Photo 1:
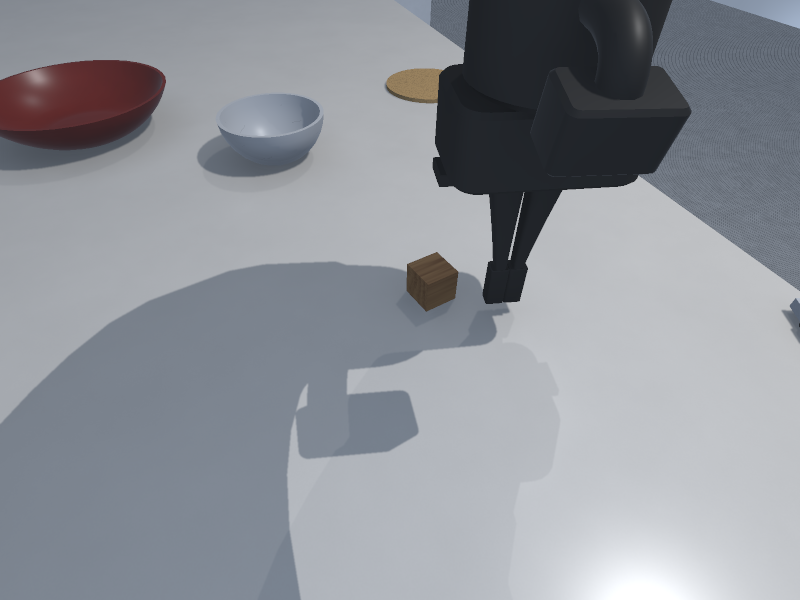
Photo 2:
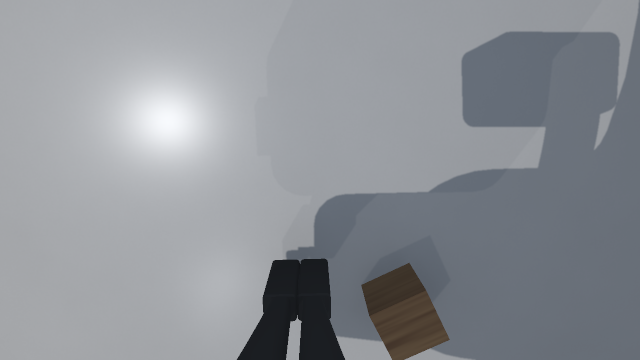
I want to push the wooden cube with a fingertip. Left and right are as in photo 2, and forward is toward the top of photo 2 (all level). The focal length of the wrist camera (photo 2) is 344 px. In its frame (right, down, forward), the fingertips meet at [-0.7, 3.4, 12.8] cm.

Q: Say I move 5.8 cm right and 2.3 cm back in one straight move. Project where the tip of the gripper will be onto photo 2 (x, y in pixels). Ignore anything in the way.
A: [449, 324]

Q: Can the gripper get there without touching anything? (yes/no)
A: no

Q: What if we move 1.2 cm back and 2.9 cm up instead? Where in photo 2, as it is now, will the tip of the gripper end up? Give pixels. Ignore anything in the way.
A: [296, 351]

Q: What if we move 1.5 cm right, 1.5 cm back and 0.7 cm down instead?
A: [338, 295]

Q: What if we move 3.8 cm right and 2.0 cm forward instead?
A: [403, 219]
